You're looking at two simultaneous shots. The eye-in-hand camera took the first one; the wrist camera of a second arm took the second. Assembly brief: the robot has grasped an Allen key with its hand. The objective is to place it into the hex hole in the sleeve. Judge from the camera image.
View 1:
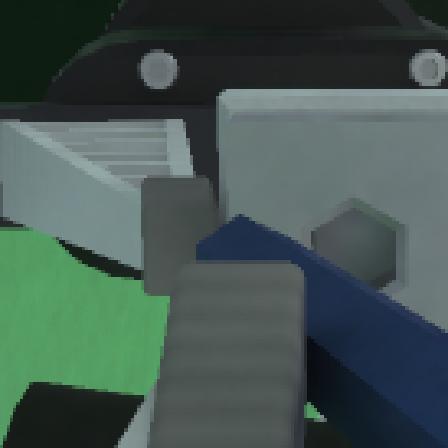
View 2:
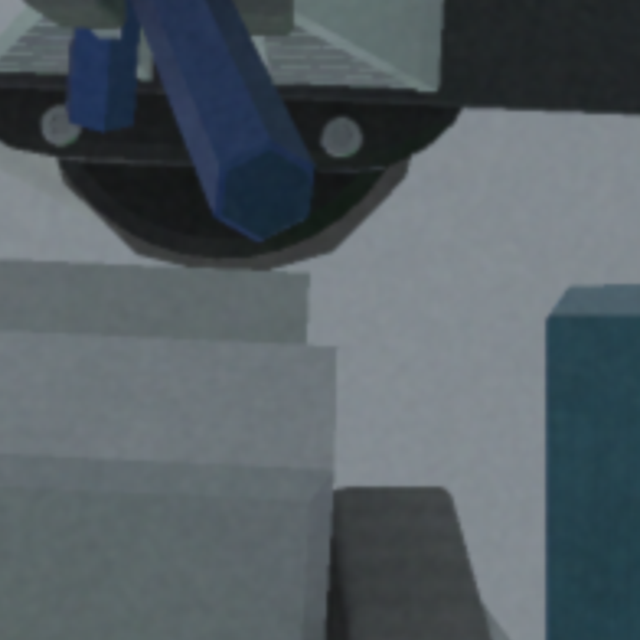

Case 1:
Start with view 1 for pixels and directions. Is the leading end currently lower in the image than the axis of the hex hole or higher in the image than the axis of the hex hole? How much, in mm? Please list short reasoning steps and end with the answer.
Leading end at [242, 266], hex hole at [353, 256]
Gap along the axis ≈ 28.1 mm
Pushed straight in, it lands at [264, 220]
Its miss has a component of 37.4 px toward the top of the picture
Scale that way ≈ 11.92 px/mm
Offset = 37.4 / 11.92 = 3.1 mm
Answer: higher, 3.1 mm
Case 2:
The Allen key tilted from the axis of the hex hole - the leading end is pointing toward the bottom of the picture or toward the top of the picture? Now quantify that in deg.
down, 1 degree
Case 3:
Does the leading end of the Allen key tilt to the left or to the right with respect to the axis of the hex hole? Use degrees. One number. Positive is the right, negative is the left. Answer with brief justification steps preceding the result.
Leading end at [242, 266]
50 mm back along its center line: [403, 388]
If it were straight, that would be at [174, 408]
The difference has a component of 228.3 px to the right
At about 20.55 px/mm, that's 228.3 / 20.55 = 11.1 mm
Its rear end leans asin(11.1 / 50) = 13° that way, so its leading end points to the left
Answer: -13
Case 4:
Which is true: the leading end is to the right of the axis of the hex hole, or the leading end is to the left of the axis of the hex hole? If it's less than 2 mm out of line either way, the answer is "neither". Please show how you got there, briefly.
Leading end at [242, 266], hex hole at [353, 256]
Gap along the axis ≈ 28.1 mm
Pushed straight in, it lands at [264, 220]
Its miss has a component of 88.5 px to the left
Scale that way ≈ 11.98 px/mm
Offset = 88.5 / 11.98 = 7.4 mm
Answer: left
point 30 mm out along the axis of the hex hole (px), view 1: [346, 313]
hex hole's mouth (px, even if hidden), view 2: [116, 441]
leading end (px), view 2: [265, 194]
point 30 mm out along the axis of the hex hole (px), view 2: [157, 219]
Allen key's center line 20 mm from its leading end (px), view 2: [215, 80]
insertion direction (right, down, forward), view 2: [-0.06, 0.54, -0.84]
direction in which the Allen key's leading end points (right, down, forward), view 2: [0.16, 0.54, -0.82]
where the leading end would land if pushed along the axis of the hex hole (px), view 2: [247, 400]
